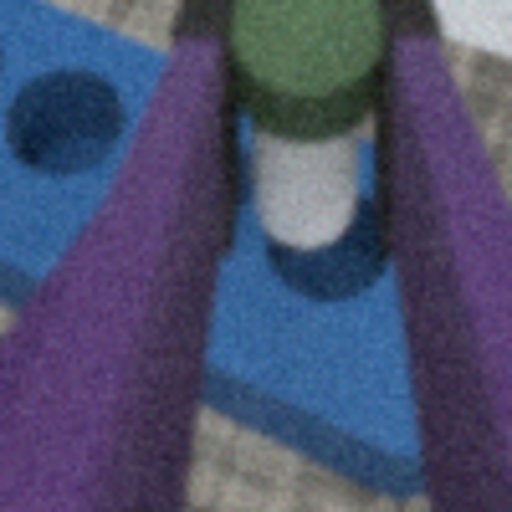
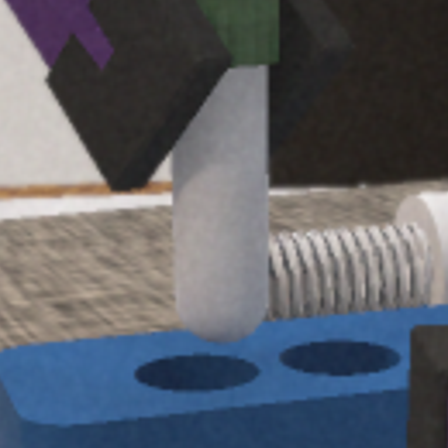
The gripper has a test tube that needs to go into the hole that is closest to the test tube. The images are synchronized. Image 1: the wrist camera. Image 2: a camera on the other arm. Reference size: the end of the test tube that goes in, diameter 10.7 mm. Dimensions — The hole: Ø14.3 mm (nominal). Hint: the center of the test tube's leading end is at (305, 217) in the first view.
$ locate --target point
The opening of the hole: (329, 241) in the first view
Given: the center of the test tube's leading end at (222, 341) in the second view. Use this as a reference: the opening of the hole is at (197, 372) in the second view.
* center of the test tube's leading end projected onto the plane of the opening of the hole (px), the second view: (223, 369)
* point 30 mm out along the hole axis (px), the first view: (335, 120)
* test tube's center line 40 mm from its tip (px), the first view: (307, 34)
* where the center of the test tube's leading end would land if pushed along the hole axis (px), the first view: (304, 229)
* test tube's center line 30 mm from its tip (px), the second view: (217, 77)
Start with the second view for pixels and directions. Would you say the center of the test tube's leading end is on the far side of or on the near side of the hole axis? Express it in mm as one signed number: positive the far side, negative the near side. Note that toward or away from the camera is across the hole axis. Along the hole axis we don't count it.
0.7
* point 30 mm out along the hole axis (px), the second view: (190, 110)
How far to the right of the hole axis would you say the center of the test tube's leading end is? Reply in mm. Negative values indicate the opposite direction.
3.0
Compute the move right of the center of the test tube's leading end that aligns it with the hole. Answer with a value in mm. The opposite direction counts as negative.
-3.0
